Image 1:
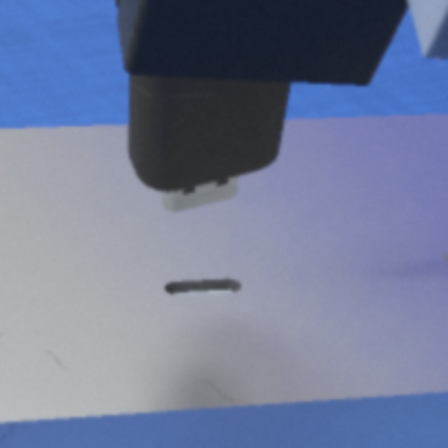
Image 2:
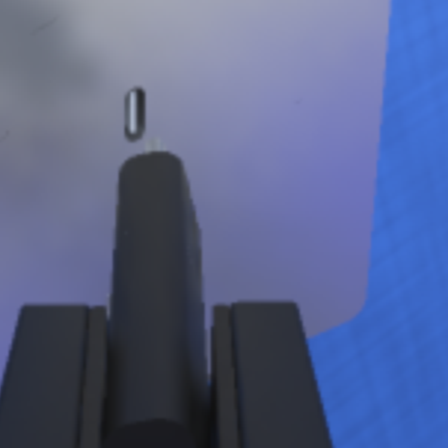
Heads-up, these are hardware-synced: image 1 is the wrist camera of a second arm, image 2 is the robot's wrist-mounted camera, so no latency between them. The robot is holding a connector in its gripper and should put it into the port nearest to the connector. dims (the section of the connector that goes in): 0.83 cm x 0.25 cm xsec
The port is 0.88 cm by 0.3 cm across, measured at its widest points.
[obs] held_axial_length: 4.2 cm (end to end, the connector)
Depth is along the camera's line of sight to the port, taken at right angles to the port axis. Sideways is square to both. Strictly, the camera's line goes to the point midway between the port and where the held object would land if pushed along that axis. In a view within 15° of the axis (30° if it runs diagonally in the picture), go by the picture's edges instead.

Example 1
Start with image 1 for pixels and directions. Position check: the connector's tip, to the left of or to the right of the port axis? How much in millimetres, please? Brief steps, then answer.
Tip at [199, 197], port at [203, 287]
Gap along the axis ≈ 11.8 mm
Pushed straight in, it lands at [196, 294]
Its miss has a component of 6.2 px to the left
Scale that way ≈ 8.88 px/mm
Offset = 6.2 / 8.88 = 0.7 mm
Answer: 0.7 mm left

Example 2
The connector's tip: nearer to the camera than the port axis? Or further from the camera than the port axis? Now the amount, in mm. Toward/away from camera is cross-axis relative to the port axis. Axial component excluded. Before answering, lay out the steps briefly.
Image 1: tip at [199, 197], port at [203, 287]
Image 2: tip at [160, 164], port at [135, 114]
Let g be the gap along the axis, d the offset away from image 1's camera, and s the offset to the right in image 1
s ≈ -0.7 mm
In image 1 it looks 9.3 mm out along the axis: 0.86 g + 0.51 d = 9.3
In image 2 it looks -0.9 mm across the axis (right is positive): 0.79 d - 0.61 s = -0.9
Solving: g = 11.8 mm, d = -1.7 mm
Answer: 1.7 mm nearer

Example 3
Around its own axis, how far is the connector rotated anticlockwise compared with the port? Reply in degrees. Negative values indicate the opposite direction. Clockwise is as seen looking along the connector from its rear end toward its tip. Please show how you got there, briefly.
Across its tip, its midline runs from [163, 206] to [235, 188]
Matched to the port, that would run from [161, 200] to [237, 195]
So it's rolled about 12° anticlockwise
Answer: 12

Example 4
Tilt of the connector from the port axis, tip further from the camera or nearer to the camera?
further
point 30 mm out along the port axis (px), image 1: [212, 18]
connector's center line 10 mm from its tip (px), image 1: [205, 132]
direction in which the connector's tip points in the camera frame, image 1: [-0.08, 0.41, 0.91]
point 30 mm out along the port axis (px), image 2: [238, 268]
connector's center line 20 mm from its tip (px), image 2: [159, 287]
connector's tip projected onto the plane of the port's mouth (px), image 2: [125, 111]

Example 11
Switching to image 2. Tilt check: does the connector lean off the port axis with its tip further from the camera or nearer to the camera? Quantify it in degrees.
13° further

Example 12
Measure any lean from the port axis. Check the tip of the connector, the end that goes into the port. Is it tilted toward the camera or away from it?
Away from it

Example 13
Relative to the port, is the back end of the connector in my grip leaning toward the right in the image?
No

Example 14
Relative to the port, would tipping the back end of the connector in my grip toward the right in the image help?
Yes
